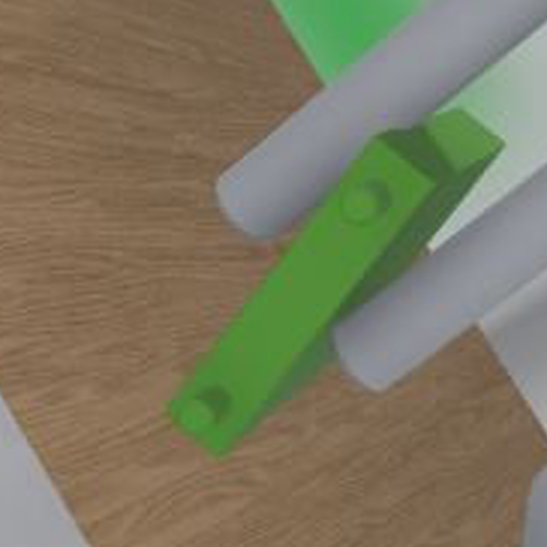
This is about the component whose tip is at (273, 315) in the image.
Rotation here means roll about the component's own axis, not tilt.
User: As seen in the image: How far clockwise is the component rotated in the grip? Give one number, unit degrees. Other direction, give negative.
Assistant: -13.4
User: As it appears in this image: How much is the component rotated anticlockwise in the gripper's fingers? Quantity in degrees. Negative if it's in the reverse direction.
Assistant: +13.4
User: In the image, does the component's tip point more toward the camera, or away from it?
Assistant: Toward
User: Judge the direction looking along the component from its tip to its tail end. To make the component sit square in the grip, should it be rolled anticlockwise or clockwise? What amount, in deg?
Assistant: 13.4° clockwise
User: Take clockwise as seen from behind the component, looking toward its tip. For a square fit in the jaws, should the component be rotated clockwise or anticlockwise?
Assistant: Anticlockwise
